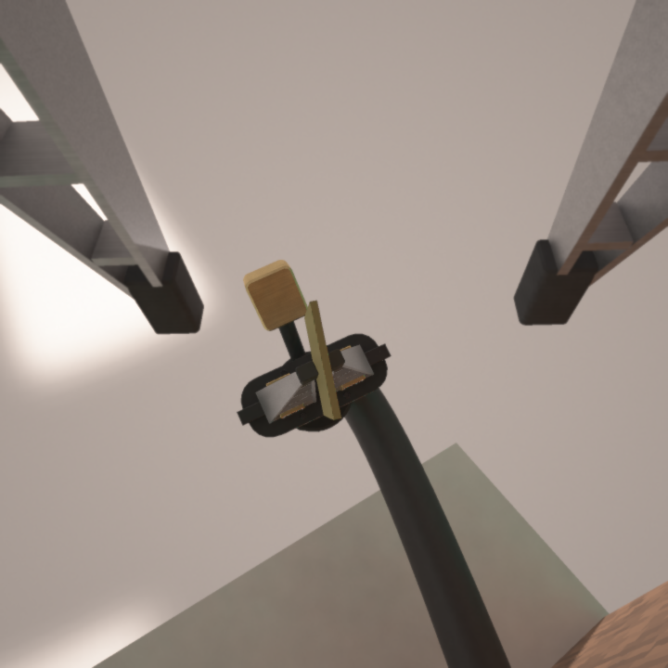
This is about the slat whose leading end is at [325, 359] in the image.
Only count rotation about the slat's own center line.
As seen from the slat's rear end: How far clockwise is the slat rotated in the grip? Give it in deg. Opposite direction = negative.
-13

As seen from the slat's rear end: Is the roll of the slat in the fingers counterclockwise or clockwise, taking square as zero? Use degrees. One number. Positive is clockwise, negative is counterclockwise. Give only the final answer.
-13

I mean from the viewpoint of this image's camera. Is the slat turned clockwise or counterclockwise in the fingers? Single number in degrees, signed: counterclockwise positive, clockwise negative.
-13

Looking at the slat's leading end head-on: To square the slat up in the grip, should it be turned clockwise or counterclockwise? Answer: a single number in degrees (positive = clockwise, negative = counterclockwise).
-13
